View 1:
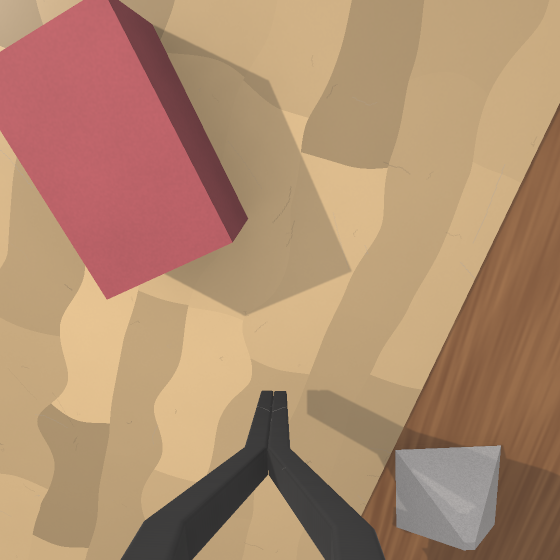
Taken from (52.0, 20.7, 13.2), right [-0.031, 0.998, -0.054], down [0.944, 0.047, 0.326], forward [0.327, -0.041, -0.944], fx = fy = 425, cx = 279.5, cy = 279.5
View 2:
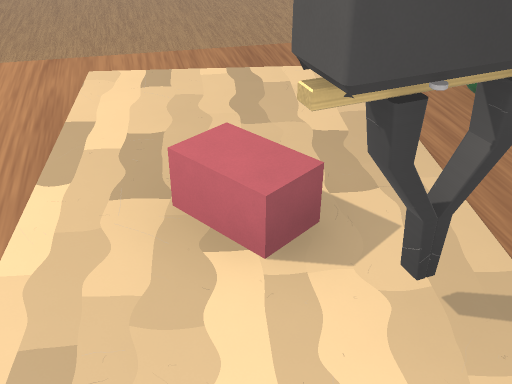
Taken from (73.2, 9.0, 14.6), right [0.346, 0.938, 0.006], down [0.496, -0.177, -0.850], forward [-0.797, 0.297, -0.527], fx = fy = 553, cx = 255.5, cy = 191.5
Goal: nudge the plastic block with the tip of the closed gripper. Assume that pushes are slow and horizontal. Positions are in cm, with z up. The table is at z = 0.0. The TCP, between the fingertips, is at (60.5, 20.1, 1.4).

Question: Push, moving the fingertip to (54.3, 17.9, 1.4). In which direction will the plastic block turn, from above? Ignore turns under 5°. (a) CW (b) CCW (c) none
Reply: b
